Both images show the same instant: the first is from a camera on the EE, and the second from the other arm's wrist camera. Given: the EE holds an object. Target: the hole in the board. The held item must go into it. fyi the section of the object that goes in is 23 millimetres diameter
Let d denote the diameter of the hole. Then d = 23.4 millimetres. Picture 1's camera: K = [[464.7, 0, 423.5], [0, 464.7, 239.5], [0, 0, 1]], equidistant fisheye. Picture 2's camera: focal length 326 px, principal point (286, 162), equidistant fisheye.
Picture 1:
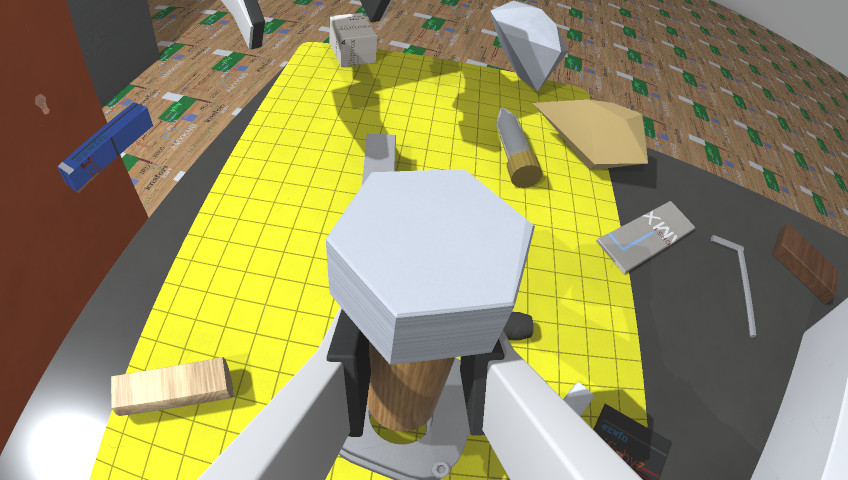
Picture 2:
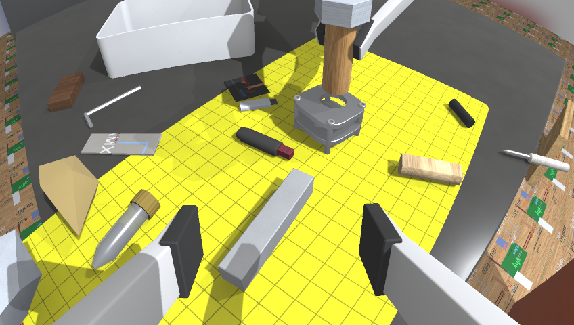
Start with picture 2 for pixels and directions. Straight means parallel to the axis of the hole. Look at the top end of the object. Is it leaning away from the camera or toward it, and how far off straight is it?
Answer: Toward the camera, 4 degrees
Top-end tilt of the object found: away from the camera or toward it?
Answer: The top end is tilted 4° toward the camera.
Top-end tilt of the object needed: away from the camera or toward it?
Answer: The top end needs tilting 4° away from the camera.
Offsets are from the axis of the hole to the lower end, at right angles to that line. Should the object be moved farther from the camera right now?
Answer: Yes
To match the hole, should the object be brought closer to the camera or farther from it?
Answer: Farther
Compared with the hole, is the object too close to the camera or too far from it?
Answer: Too close
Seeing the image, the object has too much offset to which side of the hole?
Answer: The right
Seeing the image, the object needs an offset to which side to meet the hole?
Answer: The left
